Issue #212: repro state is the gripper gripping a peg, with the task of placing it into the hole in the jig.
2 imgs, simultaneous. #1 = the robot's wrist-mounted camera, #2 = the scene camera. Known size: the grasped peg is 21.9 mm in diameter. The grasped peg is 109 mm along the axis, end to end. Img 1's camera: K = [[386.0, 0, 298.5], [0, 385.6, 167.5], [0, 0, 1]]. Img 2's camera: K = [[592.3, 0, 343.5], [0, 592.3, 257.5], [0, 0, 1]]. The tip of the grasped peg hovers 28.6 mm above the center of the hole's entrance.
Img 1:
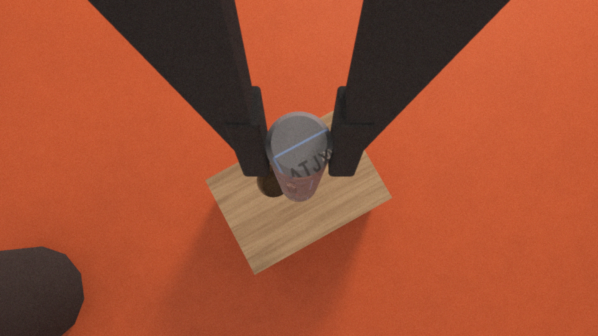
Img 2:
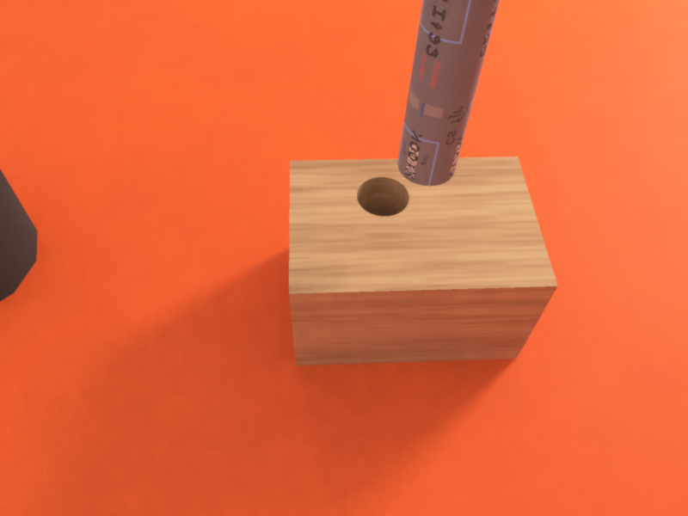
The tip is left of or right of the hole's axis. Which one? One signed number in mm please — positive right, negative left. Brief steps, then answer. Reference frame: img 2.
Tip at (425, 169), hole at (383, 196)
Gap along the axis ≈ 28.6 mm
Pushed straight in, it lands at (416, 217)
Its miss has a component of 36.1 px right
Scale that way ≈ 2.35 px/mm
Offset = 36.1 / 2.35 = 15.4 mm
So: 15.4
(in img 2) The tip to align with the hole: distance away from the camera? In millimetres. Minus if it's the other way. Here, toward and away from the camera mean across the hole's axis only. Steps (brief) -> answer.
Tip at (425, 169), hole at (383, 196)
Gap along the axis ≈ 28.6 mm
Pushed straight in, it lands at (416, 217)
Its miss has a component of 16.4 px toward the camera
Scale that way ≈ 1.77 px/mm
Offset = 16.4 / 1.77 = 9.3 mm
So: 9.3
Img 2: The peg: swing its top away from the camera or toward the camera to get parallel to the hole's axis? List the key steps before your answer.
If it were straight, the peg would be seen about 45° from end-on
It's seen about 48° from end-on
Its top leans 48 - 45 = 3° away from the camera, so its tip points toward the camera
So: toward
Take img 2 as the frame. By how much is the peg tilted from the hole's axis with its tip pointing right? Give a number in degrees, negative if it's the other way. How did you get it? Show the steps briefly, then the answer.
Tip at (425, 169)
50 mm back along its center line: (449, 52)
If it were straight, that would be at (446, 56)
The difference has a component of 2.6 px right
At about 3.2 px/mm, that's 2.6 / 3.2 = 0.8 mm
Its top leans asin(0.8 / 50) = 1° that way, so its tip points left
So: -1
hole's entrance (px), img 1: (273, 180)
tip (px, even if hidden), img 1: (299, 183)
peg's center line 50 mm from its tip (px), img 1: (299, 171)
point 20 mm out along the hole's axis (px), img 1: (271, 177)
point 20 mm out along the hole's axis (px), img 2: (386, 162)
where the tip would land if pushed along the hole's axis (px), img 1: (299, 187)
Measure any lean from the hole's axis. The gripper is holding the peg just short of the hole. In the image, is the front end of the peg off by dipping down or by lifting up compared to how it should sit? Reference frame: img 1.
down
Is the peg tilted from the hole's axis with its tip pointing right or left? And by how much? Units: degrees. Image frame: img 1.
0°
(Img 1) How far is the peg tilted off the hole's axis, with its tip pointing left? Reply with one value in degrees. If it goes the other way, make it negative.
0
